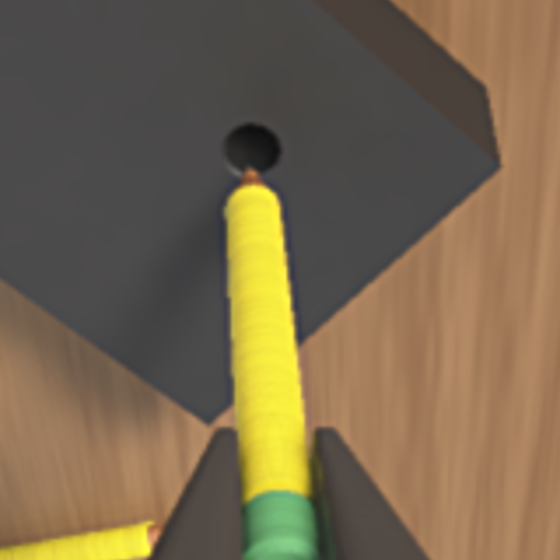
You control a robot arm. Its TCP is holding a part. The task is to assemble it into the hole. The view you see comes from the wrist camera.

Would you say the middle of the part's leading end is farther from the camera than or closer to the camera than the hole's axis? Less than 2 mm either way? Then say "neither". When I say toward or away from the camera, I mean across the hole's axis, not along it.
Farther

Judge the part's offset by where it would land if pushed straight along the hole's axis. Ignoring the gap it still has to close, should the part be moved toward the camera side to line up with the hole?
Yes

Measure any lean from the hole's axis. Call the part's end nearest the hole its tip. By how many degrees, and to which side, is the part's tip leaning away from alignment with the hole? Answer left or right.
7 degrees, left
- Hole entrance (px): (251, 151)
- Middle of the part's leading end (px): (249, 167)
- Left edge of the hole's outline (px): (224, 146)
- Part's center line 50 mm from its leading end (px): (263, 343)
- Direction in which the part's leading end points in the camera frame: [0.00, -0.61, 0.79]
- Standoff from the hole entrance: 0.2 mm
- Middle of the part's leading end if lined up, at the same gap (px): (251, 152)
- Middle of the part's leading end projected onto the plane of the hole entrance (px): (249, 166)
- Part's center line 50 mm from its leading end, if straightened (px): (215, 338)
